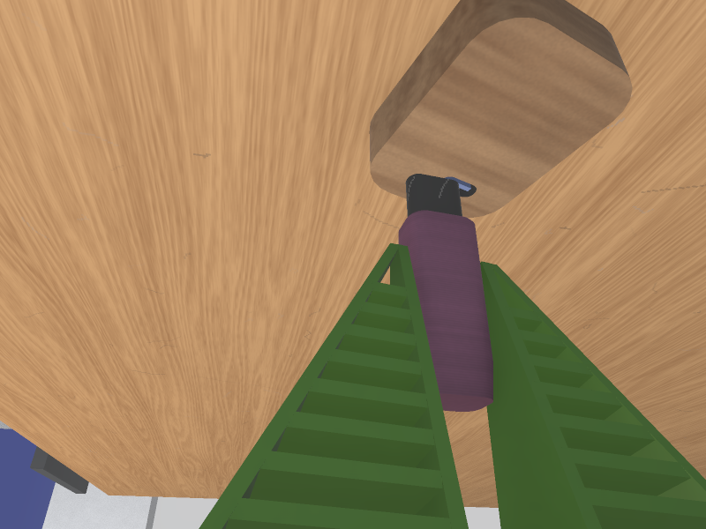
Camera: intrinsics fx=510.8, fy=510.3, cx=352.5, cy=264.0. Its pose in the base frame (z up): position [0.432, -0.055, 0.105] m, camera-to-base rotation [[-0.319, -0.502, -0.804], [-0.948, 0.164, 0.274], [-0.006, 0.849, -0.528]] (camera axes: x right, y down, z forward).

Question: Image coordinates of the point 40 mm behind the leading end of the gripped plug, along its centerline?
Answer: (449,386)
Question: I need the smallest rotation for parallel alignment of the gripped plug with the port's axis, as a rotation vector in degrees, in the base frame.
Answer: [1, 1, 0]
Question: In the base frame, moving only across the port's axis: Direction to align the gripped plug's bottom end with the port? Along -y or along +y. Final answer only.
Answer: -y
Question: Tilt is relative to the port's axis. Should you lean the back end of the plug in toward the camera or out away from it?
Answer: toward
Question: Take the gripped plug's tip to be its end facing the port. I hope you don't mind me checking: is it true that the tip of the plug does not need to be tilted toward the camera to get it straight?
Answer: Yes
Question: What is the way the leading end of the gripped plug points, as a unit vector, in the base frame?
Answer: [0.03, -0.01, -1.00]
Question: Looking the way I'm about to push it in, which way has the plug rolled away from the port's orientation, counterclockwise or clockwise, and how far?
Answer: Counterclockwise, 14°.
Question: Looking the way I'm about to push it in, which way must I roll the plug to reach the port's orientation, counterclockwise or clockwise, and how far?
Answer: Clockwise, 14°.
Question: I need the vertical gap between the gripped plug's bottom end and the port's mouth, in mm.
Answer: 24 mm
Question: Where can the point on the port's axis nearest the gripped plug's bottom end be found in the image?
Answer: (467,263)
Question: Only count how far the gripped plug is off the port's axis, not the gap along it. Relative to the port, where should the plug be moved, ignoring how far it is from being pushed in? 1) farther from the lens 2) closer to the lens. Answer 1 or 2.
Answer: 1
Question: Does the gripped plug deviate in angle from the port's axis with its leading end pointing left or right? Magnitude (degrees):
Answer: right, 1°
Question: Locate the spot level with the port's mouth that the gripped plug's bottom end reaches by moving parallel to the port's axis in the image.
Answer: (423,99)
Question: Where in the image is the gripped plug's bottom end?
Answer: (432,183)
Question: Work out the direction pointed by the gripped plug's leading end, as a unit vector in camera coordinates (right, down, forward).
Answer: [0.01, -0.86, 0.50]
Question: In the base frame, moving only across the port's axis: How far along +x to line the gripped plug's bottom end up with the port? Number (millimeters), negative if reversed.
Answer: -32
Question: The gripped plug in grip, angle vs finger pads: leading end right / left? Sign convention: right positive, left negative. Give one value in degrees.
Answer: -3
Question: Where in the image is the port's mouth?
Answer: (457,187)
